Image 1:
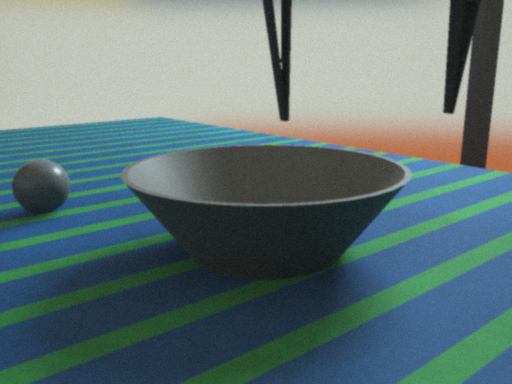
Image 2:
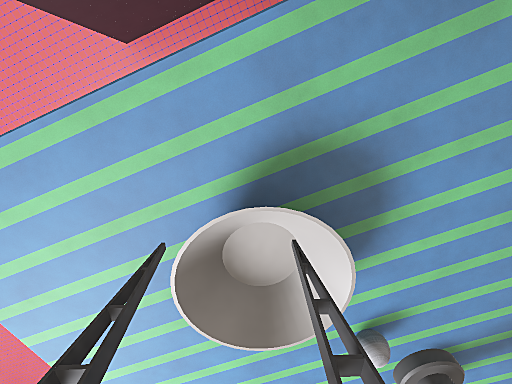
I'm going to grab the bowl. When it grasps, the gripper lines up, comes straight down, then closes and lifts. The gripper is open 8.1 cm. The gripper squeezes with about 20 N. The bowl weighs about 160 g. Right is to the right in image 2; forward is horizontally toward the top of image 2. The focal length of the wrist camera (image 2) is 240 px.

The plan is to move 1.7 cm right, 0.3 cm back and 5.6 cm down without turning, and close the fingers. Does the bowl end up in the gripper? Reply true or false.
false

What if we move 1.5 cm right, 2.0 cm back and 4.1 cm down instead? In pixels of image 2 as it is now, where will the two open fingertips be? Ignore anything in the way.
(202, 236) and (299, 234)

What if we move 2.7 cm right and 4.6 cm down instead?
(216, 211) and (314, 209)

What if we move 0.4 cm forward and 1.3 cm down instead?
(170, 229) and (288, 226)

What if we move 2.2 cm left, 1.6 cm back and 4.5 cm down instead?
(159, 230) and (256, 227)

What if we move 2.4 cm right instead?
(202, 245) and (327, 241)

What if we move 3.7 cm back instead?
(173, 290) and (288, 286)

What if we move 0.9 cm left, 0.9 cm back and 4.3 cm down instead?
(172, 224) and (271, 222)

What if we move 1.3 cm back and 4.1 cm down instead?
(183, 229) and (282, 227)
